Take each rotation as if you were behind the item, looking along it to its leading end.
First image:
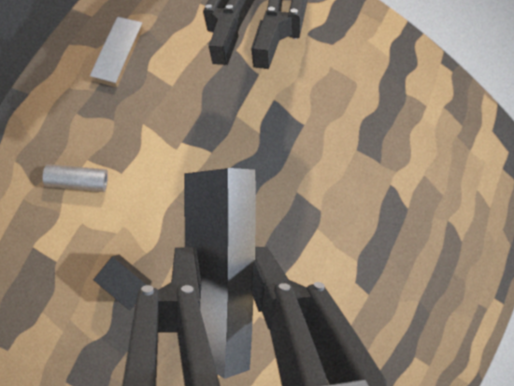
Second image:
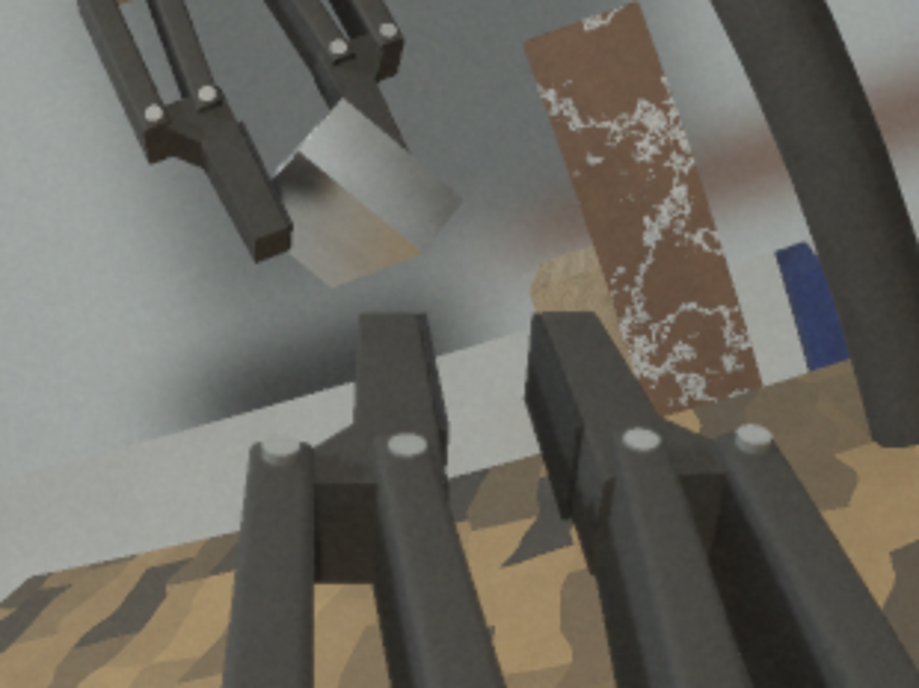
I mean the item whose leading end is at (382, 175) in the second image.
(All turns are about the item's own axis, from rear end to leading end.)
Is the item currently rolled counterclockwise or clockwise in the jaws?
clockwise
